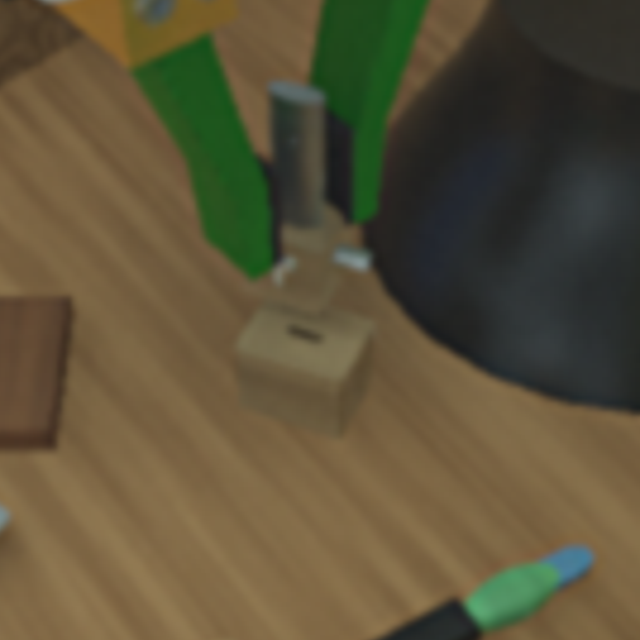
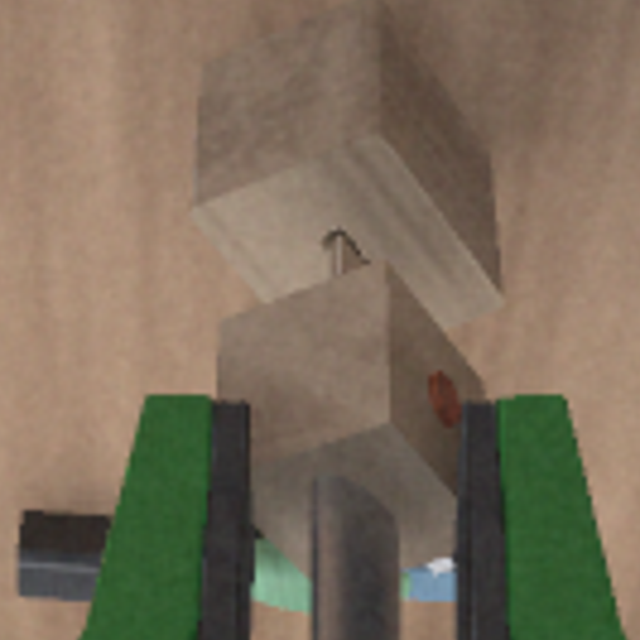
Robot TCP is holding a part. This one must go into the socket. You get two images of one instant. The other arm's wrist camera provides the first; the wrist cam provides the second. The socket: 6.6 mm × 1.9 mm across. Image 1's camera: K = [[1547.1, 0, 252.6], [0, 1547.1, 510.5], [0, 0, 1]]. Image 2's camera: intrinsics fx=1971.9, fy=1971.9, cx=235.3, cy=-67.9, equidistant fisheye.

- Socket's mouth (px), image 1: (305, 334)
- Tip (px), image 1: (296, 314)
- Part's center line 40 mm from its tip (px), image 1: (296, 126)
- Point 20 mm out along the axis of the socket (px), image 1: (305, 247)
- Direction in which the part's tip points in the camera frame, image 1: [0.02, 0.61, 0.79]
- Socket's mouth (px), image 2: (350, 260)
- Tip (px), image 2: (353, 261)
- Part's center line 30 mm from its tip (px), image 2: (356, 628)
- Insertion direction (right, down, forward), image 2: [0.03, -0.60, 0.80]
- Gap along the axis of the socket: 0.003 m
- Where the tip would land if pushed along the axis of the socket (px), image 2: (352, 234)
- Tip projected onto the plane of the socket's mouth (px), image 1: (296, 325)
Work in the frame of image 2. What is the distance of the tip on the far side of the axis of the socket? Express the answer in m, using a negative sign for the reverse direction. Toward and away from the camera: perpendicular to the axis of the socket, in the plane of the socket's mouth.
-0.003
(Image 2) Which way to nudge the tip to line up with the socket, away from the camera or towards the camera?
Away
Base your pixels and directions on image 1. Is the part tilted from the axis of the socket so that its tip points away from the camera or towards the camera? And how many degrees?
0 deg
